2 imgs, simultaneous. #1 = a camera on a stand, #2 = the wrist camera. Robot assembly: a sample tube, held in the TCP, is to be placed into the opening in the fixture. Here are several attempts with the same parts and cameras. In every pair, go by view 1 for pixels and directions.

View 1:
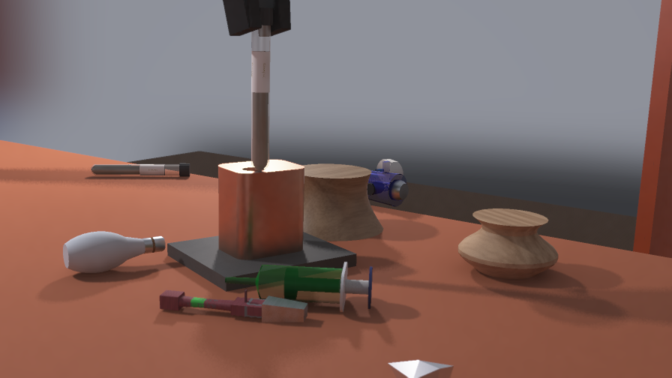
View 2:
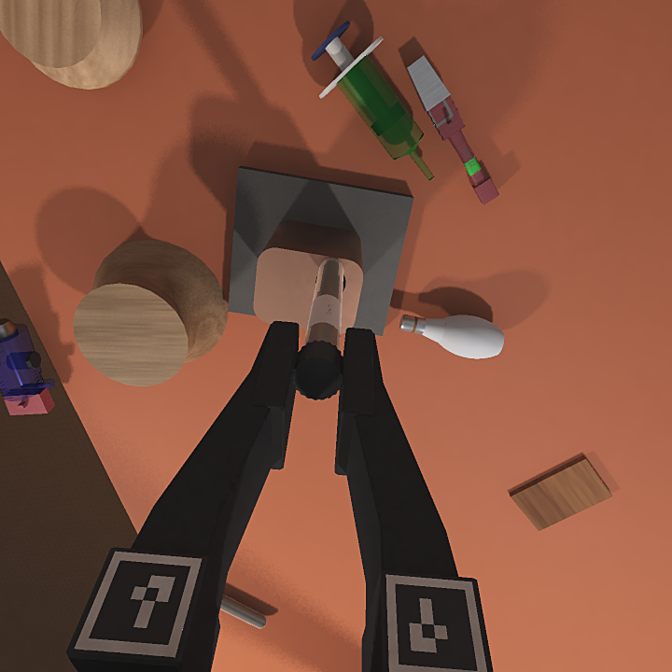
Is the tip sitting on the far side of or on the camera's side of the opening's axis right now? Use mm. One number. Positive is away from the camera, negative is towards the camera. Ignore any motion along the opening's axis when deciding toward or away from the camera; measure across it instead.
-6
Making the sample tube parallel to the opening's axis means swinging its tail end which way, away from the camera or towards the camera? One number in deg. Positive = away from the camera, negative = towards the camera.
0.0
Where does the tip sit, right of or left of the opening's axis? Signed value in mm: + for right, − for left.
4

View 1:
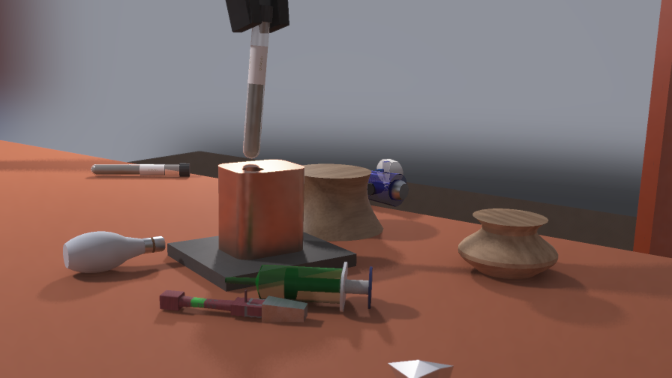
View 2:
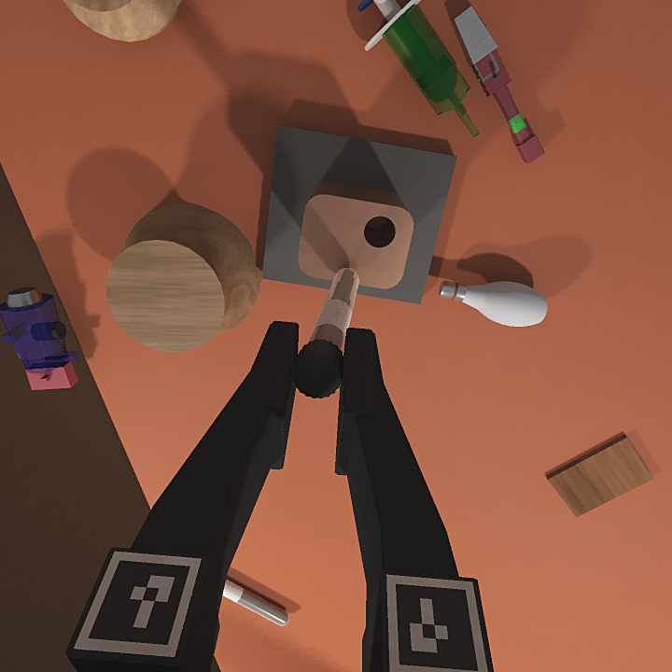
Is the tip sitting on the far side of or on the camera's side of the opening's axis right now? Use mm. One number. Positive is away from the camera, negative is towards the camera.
25
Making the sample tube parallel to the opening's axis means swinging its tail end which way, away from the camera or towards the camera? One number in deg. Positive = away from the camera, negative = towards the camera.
-2.5
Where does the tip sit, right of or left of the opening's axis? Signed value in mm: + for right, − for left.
-2

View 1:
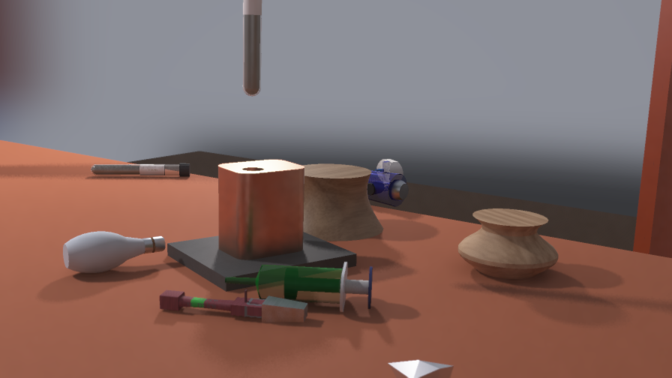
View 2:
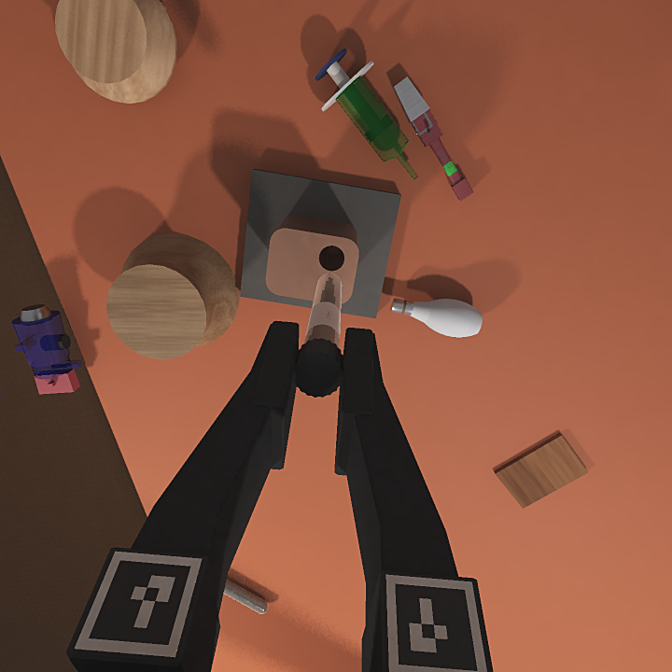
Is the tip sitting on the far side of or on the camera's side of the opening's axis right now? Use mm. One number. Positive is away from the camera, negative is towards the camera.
1
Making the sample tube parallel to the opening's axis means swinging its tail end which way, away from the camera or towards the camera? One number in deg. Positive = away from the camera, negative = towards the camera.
0.0
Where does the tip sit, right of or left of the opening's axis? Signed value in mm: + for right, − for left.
-1

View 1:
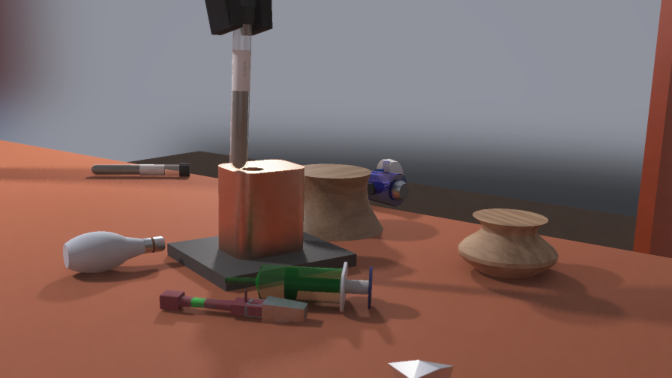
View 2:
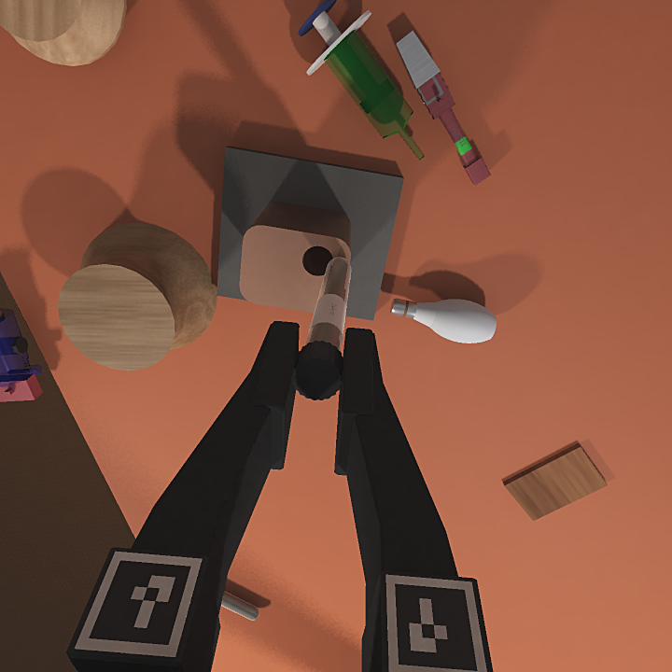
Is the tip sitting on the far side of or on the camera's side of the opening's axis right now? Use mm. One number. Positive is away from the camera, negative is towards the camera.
-5
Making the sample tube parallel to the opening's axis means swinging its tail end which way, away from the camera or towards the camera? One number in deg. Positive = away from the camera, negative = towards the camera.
-1.8
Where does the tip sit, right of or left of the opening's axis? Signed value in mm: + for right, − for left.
-9

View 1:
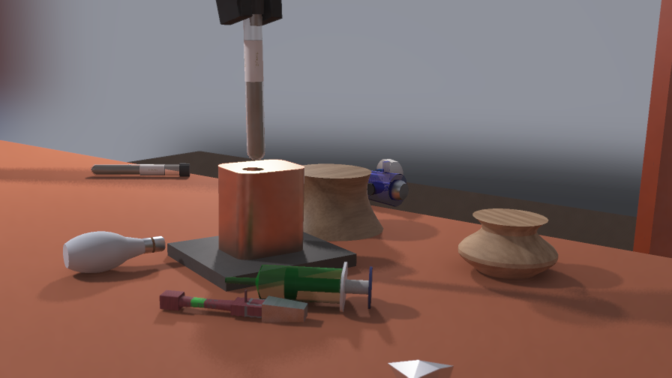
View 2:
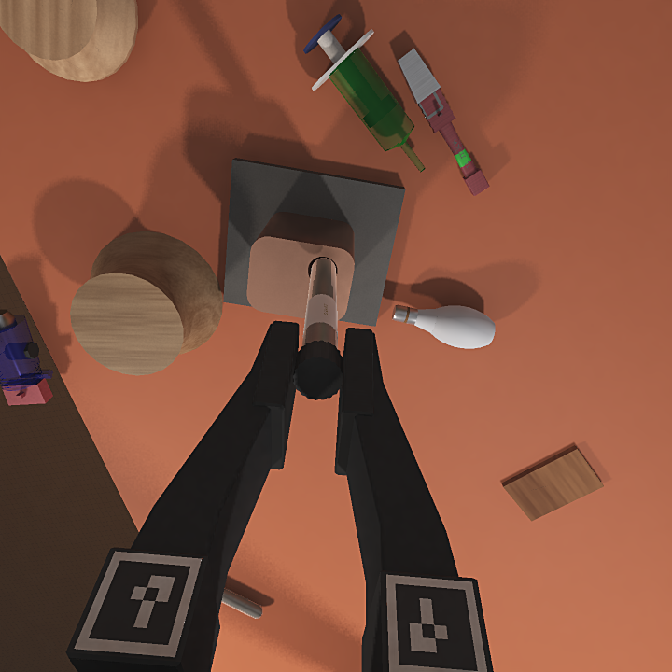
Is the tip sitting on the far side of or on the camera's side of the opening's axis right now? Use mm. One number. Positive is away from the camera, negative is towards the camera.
-4
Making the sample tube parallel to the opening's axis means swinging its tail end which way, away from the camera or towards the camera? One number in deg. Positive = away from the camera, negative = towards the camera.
1.2
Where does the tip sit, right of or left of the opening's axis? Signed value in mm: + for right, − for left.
2

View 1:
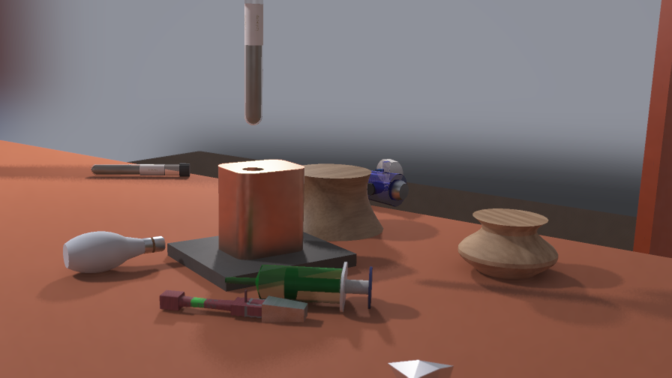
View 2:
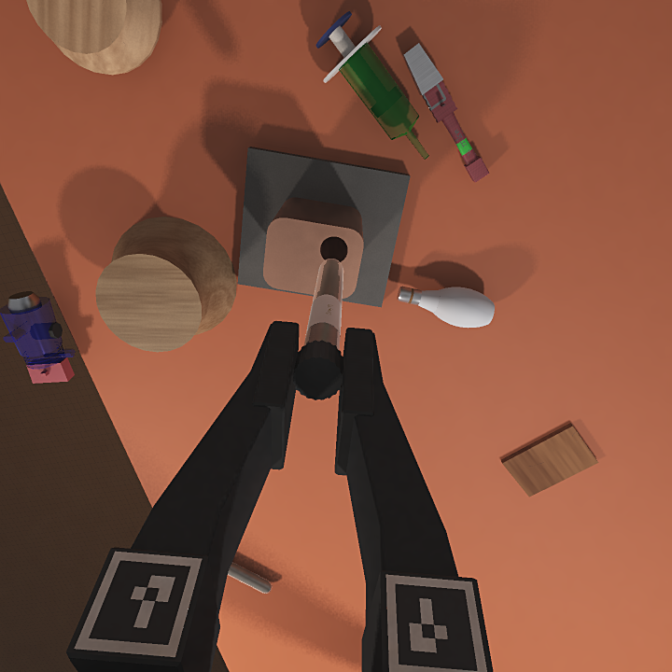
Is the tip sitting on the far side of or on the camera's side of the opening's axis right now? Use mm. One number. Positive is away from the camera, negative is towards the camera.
0
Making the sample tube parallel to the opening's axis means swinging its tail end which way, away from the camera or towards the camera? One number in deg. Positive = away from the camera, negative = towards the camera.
0.0
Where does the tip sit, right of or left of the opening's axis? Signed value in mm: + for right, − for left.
0
